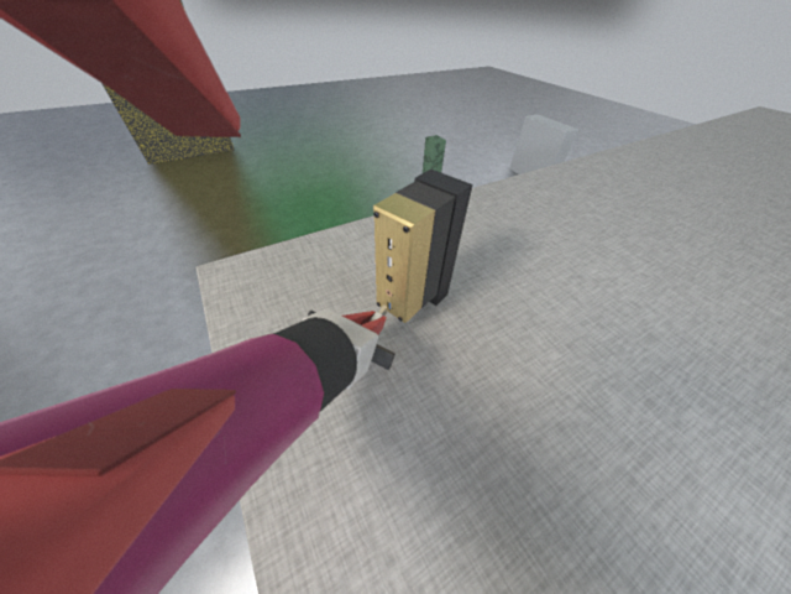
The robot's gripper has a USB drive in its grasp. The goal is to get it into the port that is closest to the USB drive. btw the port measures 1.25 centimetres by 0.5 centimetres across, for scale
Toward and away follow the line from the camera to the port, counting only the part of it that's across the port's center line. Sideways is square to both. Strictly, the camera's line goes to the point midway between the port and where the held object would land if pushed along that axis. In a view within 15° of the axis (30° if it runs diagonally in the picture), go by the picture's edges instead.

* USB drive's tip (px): (385, 308)
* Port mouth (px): (388, 305)
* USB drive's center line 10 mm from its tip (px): (380, 315)
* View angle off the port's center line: 60 degrees
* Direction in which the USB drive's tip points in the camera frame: [0.49, -0.70, 0.52]
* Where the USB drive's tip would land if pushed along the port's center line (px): (388, 305)
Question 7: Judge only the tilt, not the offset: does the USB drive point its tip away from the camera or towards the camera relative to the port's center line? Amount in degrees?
Hard to tell from this view: probably between 13 degrees towards and 18 degrees away. A closer look or another angle would help.
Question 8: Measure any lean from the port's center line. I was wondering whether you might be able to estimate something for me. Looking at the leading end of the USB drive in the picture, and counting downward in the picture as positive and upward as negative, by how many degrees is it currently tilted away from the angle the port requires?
-12°
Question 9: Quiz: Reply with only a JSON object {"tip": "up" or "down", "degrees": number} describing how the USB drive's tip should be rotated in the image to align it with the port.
{"tip": "down", "degrees": 12}
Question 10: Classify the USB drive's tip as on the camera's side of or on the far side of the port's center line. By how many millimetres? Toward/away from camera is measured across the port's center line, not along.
Hard to tell from this view: somewhere between 3 mm to the camera's side and 8 mm to the far side. A closer look or another angle would help.
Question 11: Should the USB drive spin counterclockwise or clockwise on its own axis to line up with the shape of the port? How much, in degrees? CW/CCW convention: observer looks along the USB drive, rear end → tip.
Hard to tell from this view: somewhere between 15 degrees clockwise and 36 degrees counterclockwise. A closer look or another angle would help.
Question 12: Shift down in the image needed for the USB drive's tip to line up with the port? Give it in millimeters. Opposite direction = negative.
0
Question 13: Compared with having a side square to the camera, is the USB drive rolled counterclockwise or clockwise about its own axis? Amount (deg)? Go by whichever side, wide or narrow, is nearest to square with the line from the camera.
Can't tell exactly from this view: probably between 0 degrees and 52 degrees counterclockwise. I'd look again from closer, or from another side.
